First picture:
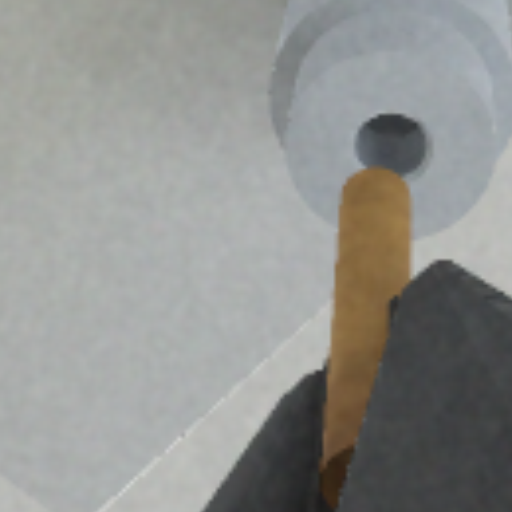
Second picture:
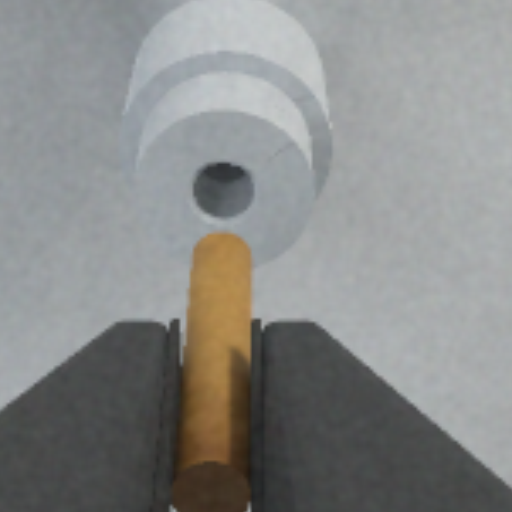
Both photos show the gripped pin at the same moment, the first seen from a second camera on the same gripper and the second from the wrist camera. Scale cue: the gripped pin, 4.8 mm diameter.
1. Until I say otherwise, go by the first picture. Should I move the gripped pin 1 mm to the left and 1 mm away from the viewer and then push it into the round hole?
No. That move goes the wrong way. Move the gripped pin 1 mm to the right and 1 mm away from the viewer. Then guide it straight in.
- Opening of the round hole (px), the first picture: (390, 148)
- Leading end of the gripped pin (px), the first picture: (375, 198)
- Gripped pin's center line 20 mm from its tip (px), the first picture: (370, 371)
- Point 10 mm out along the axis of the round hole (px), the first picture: (387, 214)
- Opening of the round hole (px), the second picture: (223, 193)
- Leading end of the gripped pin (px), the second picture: (221, 258)
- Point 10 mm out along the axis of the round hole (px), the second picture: (221, 250)
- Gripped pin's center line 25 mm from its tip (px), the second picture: (213, 448)
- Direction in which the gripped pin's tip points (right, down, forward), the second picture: [0.00, -0.31, 0.95]
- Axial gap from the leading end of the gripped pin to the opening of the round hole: 9 mm
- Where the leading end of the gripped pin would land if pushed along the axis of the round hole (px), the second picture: (223, 204)
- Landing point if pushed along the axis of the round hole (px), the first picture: (379, 139)
